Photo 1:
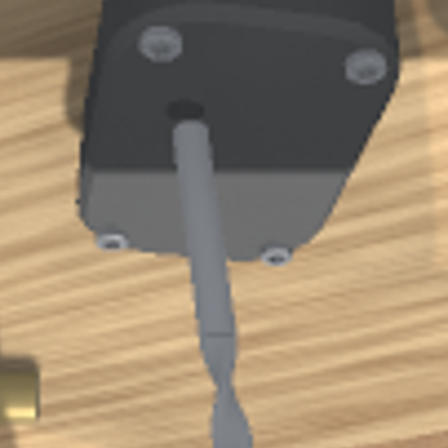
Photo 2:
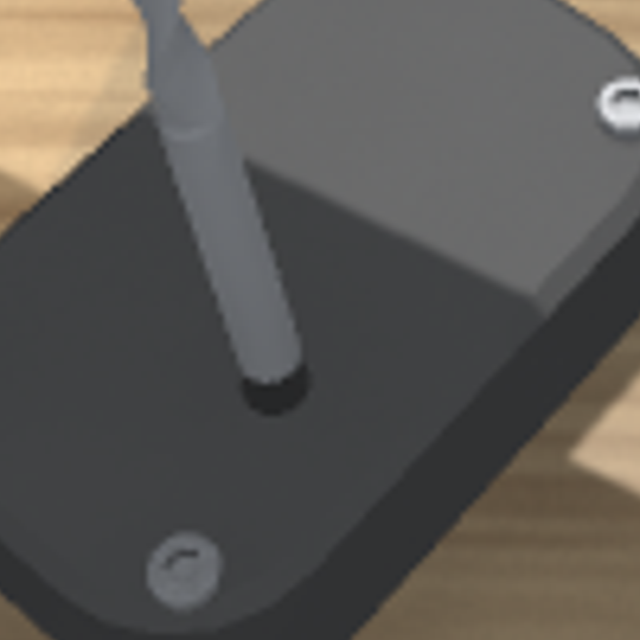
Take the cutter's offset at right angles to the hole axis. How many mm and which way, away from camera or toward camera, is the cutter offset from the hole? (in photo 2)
0.8 mm away from the camera.

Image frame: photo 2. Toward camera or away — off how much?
0.8 mm away from the camera.

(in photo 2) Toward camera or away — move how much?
0.8 mm toward the camera.

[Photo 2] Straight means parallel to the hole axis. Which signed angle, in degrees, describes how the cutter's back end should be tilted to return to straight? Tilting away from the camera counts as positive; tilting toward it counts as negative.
-7°

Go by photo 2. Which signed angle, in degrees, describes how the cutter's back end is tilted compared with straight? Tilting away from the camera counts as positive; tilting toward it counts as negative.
+7°

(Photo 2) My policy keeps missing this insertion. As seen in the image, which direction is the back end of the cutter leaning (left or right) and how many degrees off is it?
Left, 3 degrees

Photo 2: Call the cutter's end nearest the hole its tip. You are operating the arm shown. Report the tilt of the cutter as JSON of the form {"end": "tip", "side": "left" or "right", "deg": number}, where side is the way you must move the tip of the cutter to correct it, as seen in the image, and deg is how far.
{"end": "tip", "side": "left", "deg": 3}
